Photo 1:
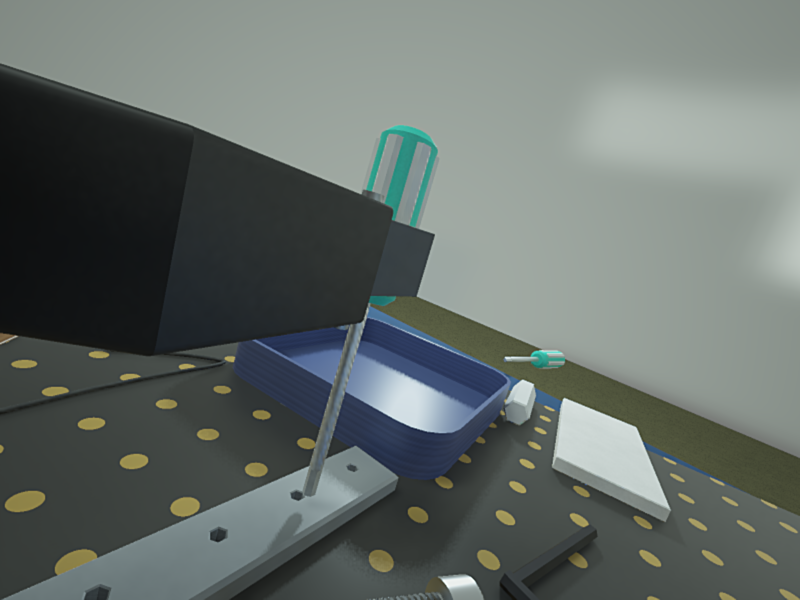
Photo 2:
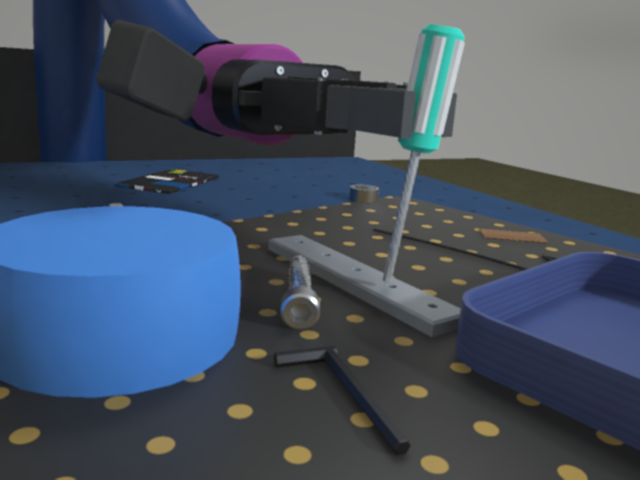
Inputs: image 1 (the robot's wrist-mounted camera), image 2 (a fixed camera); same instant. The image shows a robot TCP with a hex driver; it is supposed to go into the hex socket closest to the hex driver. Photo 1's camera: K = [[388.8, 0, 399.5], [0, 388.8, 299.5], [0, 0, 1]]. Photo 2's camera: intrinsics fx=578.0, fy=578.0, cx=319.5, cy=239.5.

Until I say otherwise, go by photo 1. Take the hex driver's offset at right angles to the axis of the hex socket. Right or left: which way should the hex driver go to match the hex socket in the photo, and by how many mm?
Left, 4 mm
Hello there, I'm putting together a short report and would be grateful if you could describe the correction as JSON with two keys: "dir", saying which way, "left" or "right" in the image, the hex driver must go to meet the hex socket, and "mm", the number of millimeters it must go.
{"dir": "left", "mm": 4}
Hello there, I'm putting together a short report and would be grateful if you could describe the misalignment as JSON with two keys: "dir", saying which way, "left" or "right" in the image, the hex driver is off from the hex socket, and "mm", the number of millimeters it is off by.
{"dir": "right", "mm": 4}
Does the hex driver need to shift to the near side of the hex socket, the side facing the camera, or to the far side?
far
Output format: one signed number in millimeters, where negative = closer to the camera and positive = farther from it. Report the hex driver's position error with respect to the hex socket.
-3
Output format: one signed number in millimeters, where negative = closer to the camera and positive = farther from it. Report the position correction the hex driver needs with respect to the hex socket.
3
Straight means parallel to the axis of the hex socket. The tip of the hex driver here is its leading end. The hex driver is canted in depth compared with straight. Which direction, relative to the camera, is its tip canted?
Toward the camera
